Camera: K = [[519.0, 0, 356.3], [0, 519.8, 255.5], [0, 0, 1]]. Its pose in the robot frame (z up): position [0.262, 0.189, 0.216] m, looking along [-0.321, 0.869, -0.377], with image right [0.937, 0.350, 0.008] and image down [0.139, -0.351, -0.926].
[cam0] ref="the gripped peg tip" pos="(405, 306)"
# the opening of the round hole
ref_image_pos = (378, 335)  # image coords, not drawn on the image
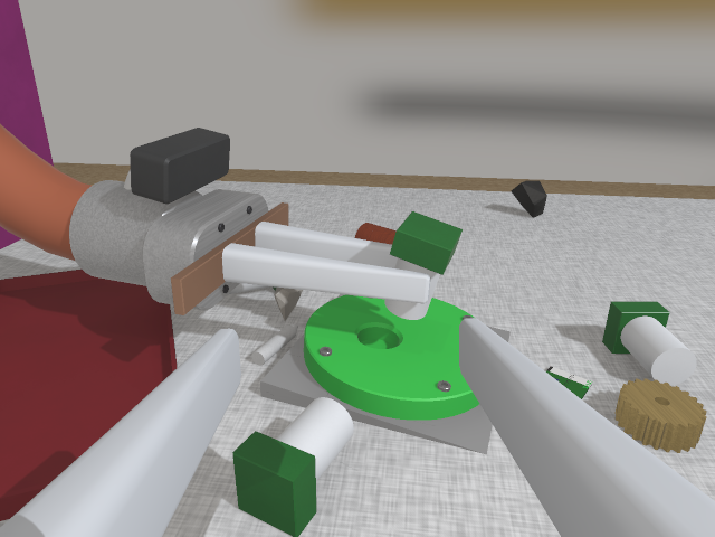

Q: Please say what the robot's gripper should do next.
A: Tilt the gripped peg's back end 8° left and 5° farther from the camera, pivoting on its tip. Move the gripped peg 13 mm left and 1 mm farther from the camera. Then push it straight in.
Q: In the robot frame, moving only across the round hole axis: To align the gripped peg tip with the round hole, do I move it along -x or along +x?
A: -x
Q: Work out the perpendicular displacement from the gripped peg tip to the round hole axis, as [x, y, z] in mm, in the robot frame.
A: [-13.0, -2.2, 1.1]
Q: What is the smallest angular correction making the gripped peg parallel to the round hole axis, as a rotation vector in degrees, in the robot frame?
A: [-3, -9, 0]
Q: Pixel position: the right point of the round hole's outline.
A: (399, 338)
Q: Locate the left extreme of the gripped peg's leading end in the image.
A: (384, 300)
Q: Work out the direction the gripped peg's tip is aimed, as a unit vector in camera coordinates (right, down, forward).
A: [-0.22, 0.84, 0.49]
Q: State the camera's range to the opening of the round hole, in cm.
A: 31.0 cm
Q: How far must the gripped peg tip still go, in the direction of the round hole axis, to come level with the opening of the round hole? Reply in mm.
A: 22 mm
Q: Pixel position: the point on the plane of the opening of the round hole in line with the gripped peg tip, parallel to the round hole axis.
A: (401, 339)
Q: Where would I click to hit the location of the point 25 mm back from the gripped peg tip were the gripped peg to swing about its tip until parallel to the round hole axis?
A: (411, 266)
